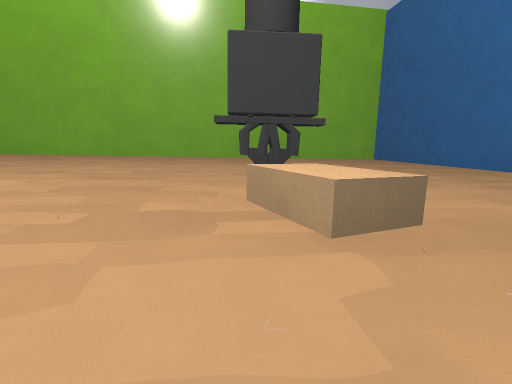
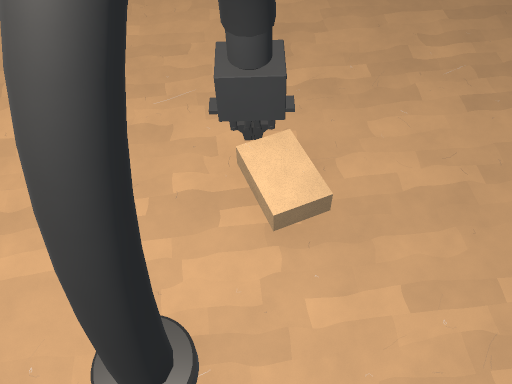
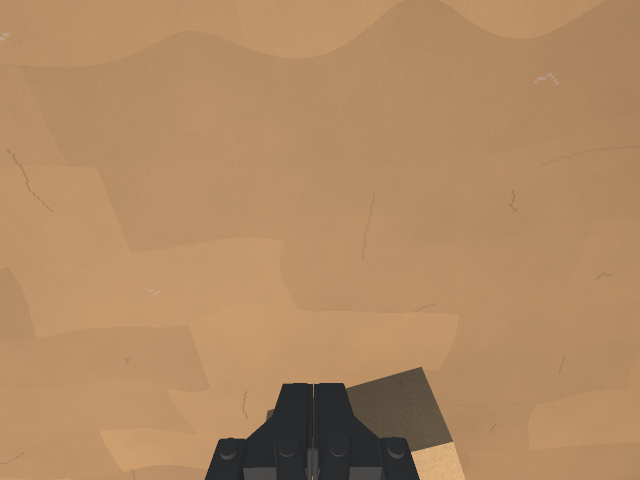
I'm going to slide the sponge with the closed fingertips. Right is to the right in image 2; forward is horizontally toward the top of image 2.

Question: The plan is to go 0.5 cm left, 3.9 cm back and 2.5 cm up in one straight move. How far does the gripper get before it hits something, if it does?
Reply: About 0.7 cm
